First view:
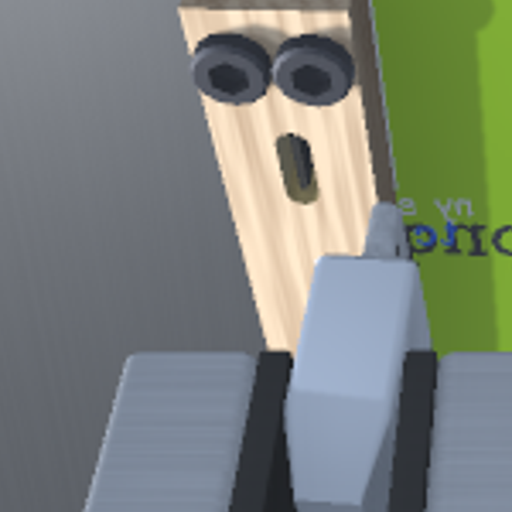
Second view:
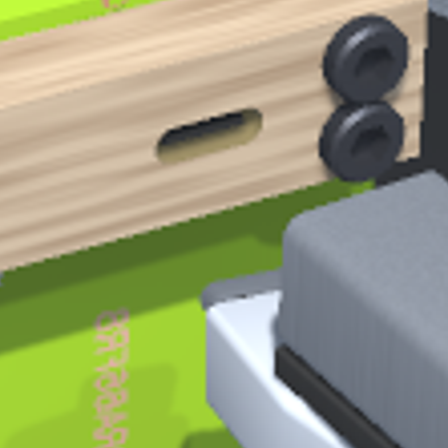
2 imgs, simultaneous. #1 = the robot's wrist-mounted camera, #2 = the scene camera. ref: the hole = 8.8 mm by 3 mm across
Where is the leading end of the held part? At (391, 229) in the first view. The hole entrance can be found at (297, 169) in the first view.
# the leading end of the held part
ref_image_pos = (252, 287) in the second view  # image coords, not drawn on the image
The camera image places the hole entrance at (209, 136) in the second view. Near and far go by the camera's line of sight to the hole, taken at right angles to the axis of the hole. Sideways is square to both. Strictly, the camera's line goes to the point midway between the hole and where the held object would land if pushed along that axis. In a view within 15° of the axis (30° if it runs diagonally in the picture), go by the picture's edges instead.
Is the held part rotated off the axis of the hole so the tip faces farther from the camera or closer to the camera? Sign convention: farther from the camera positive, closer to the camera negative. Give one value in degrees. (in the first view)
-7.6
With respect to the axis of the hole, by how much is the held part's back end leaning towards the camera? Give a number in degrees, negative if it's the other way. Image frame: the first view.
-7.6
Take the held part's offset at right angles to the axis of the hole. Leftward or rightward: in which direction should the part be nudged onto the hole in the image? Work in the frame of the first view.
Leftward
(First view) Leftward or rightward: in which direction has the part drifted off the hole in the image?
Rightward
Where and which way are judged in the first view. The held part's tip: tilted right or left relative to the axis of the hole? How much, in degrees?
right, 1.4°
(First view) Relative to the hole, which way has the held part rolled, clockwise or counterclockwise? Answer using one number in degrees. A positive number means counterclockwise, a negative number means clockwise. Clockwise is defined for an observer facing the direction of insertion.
0.0
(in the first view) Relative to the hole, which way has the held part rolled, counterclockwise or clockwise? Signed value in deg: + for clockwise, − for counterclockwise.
0.0
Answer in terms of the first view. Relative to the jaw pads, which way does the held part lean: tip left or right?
right
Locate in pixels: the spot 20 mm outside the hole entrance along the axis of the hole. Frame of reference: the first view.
(259, 353)
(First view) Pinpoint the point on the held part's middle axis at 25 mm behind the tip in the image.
(339, 502)
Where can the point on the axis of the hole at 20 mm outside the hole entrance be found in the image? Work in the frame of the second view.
(357, 273)
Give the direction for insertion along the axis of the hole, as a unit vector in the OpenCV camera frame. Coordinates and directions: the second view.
[-0.45, -0.42, 0.79]
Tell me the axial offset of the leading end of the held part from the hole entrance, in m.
0.0067 m
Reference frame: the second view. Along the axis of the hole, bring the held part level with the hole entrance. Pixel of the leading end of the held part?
(205, 242)
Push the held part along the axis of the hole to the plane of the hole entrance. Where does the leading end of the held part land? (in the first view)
(399, 172)
